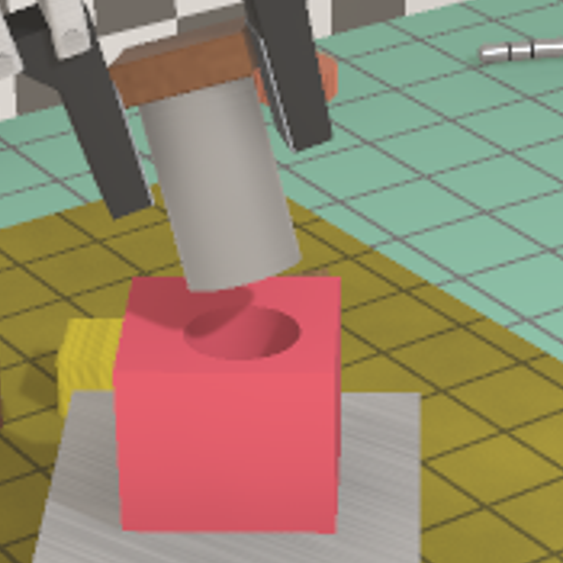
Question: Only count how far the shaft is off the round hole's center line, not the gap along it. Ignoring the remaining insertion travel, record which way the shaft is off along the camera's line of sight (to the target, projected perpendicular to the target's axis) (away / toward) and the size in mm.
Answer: Away, 4 mm
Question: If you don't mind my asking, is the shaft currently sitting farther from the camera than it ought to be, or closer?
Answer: farther
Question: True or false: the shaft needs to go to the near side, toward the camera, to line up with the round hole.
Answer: True
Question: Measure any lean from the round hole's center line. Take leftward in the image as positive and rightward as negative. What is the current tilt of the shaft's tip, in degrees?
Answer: -13°
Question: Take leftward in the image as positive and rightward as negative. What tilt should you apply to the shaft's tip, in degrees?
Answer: 13°
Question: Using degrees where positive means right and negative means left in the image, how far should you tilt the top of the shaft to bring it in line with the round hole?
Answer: 13°
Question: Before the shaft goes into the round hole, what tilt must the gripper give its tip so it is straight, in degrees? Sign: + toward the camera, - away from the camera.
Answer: -15°
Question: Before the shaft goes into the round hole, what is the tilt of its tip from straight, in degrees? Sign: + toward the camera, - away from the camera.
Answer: +15°
